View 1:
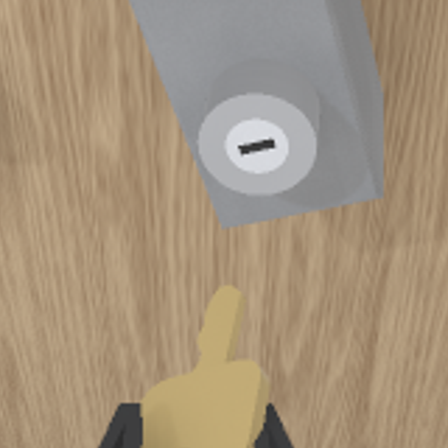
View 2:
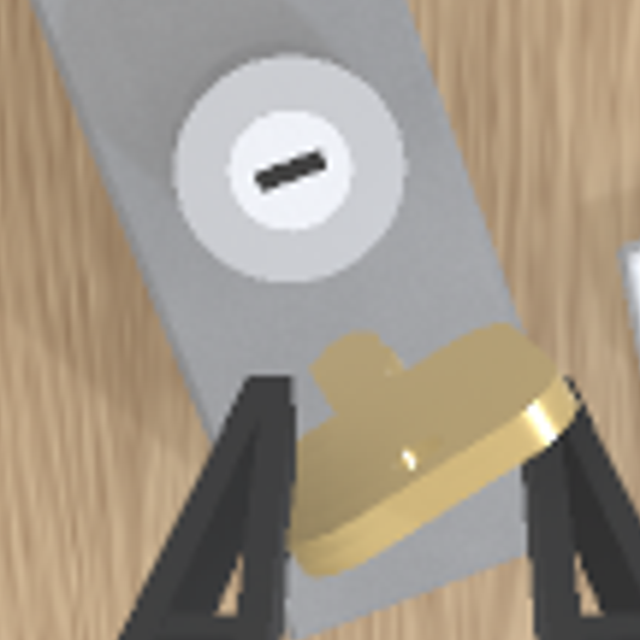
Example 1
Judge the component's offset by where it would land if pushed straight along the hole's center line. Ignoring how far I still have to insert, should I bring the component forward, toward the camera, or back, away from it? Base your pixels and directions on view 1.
I should bring it back.

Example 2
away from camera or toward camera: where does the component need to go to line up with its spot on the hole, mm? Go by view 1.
away from camera, 6.7 mm

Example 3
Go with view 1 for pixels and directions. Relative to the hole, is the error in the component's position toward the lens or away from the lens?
Toward the lens

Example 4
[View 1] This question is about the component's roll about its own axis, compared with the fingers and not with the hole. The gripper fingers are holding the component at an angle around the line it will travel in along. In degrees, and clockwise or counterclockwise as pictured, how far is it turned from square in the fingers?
31 degrees, counterclockwise

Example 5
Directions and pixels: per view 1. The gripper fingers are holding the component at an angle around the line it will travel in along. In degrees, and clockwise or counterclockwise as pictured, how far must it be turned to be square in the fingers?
31 degrees, clockwise

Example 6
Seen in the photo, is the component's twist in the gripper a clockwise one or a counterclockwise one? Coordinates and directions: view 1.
It's a counterclockwise twist.

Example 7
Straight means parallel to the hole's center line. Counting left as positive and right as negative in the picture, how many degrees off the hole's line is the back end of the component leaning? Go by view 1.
3°

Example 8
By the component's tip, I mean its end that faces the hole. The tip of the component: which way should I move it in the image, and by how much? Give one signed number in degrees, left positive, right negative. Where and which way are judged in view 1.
3°

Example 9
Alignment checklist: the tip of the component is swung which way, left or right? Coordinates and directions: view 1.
right

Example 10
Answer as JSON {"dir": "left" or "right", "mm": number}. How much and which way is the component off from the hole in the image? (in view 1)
{"dir": "left", "mm": 1.3}

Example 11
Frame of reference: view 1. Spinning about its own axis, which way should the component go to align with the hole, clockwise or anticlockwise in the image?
It should go clockwise.

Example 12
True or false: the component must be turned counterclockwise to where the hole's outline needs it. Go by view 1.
False

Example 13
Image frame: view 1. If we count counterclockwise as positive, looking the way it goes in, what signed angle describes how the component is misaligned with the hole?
11°
